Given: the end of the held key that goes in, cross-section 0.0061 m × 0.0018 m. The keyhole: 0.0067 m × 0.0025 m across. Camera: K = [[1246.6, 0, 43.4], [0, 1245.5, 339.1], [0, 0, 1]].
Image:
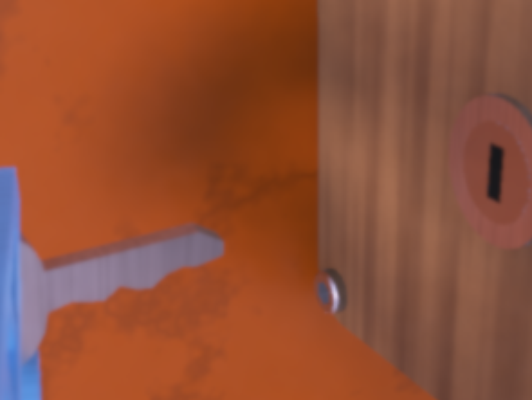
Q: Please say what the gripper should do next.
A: Turn the held key 13° counterclockwise, as seen from its back end. Then slide it straight in.
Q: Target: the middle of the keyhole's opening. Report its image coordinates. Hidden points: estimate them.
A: [495, 173]
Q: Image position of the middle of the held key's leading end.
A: [219, 243]
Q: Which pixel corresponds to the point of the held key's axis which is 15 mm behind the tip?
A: [89, 277]
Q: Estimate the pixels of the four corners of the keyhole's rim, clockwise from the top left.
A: [490, 142], [504, 148], [500, 204], [486, 196]
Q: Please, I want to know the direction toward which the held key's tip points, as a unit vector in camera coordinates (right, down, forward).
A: [0.94, -0.25, 0.23]
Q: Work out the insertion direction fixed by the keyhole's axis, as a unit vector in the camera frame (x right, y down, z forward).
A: [0.94, -0.25, 0.24]
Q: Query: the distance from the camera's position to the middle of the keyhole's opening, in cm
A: 15.3 cm
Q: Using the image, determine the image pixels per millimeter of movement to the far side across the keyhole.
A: 5.3
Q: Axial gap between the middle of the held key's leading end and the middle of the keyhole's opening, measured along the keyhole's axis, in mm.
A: 34.9 mm
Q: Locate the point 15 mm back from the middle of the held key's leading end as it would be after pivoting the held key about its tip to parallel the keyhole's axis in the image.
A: [89, 276]
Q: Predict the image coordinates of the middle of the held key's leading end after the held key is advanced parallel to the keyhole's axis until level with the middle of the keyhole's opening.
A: [497, 173]
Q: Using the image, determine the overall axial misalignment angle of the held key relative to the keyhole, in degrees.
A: 0°
